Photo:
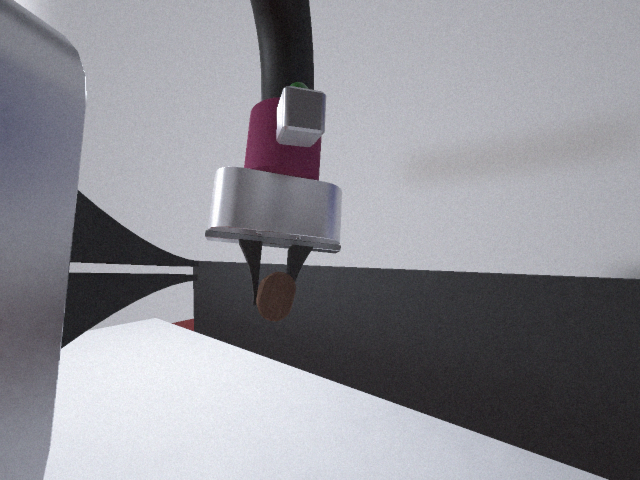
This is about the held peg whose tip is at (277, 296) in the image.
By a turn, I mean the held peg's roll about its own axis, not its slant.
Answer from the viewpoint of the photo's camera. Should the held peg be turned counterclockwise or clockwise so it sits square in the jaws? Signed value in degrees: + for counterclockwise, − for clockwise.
10
